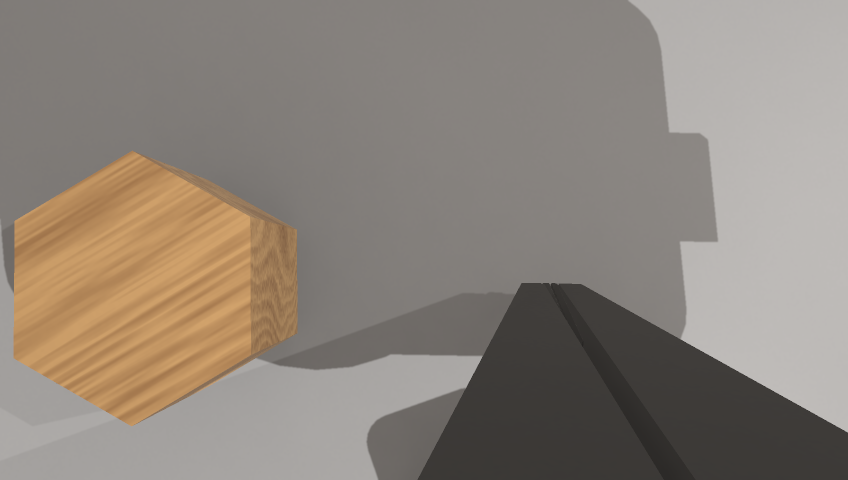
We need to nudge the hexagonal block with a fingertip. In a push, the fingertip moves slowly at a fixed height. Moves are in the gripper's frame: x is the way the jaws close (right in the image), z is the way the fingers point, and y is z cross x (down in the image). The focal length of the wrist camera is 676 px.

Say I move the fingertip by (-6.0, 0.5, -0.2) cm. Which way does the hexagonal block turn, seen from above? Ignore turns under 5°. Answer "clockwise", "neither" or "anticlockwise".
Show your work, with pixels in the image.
The push goes from (547, 312) to (213, 336).
In the image, it goes mostly left.
The center of mass is at (175, 284). Projected to the push's height, it's at (194, 283).
The push's line passes below the center of mass.
Pushing left, below the center of mass, turns it clockwise.
Answer: clockwise
